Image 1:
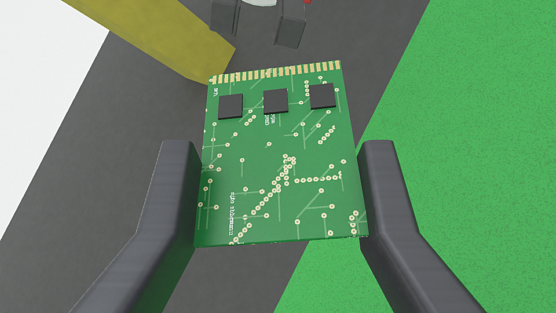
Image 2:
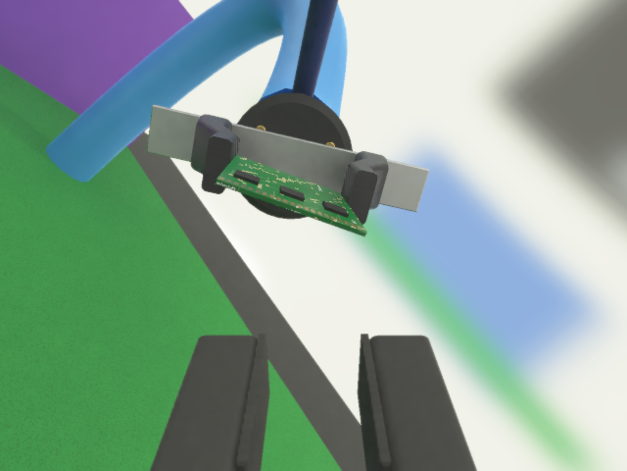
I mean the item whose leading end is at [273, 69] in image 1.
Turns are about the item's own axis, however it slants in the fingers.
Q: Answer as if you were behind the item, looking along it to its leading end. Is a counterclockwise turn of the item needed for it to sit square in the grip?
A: no
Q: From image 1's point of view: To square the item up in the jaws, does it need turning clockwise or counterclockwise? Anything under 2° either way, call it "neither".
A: clockwise
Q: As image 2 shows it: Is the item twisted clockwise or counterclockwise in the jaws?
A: clockwise
